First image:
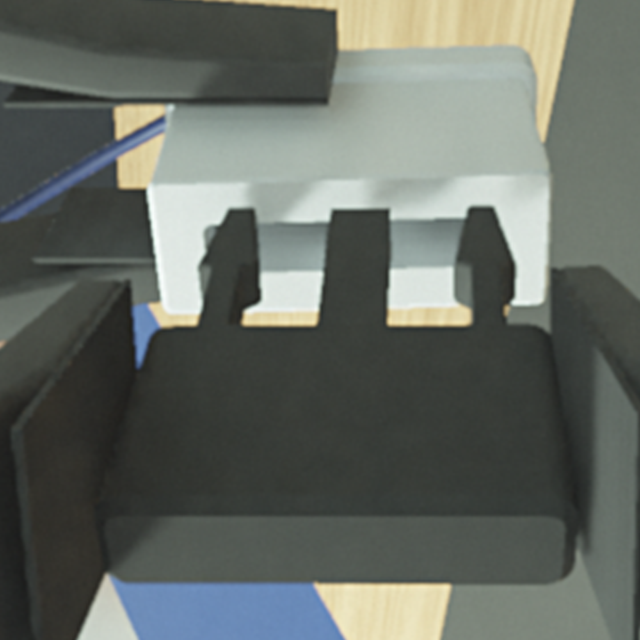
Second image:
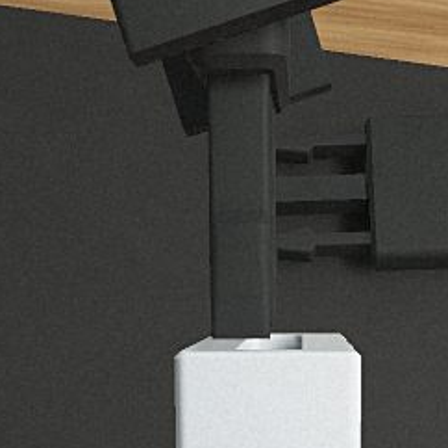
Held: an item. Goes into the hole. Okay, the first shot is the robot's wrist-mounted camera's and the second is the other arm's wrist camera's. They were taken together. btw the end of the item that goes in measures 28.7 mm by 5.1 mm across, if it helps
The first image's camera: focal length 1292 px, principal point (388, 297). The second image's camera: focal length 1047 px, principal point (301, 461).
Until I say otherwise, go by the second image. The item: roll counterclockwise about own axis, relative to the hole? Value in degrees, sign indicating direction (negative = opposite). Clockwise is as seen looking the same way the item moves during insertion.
0
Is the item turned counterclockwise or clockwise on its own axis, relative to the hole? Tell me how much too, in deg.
0°
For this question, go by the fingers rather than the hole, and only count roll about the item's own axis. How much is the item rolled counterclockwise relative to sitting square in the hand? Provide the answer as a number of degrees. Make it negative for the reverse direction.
0
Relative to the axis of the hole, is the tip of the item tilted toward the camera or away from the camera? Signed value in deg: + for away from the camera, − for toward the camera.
+3
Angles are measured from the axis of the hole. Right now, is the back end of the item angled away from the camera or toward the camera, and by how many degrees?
Toward the camera, 3 degrees
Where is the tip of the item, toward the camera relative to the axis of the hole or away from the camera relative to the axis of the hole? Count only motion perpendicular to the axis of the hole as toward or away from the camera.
Away
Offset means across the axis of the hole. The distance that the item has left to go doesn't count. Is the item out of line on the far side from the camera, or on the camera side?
On the far side from the camera, 1 mm.
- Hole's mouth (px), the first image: (353, 245)
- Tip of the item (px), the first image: (361, 229)
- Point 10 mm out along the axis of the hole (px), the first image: (353, 299)
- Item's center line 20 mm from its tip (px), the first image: (351, 346)
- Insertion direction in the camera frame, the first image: [-0.02, -0.53, 0.85]
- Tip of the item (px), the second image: (247, 327)
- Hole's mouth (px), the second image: (273, 341)
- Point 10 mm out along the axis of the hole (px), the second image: (273, 237)
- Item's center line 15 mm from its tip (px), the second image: (246, 169)
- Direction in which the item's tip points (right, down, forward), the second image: [0.00, 0.98, 0.21]
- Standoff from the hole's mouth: 1 mm
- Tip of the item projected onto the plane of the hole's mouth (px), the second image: (248, 340)
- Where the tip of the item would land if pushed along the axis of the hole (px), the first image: (361, 222)
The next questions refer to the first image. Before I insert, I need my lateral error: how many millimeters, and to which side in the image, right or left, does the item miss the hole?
1 mm, right
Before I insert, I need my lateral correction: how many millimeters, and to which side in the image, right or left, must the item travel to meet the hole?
1 mm, left
